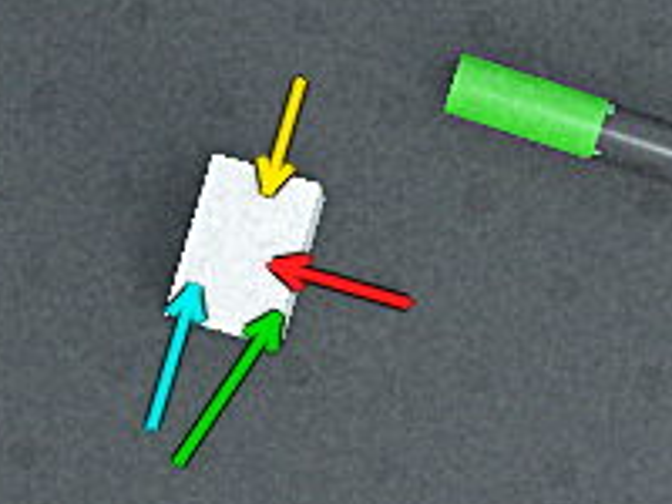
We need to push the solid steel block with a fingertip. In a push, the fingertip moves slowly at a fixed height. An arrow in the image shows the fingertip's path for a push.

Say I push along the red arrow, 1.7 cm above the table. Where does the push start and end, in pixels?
From (406, 303) to (275, 265)

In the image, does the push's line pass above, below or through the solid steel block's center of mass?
Through it

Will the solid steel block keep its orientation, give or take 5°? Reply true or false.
true
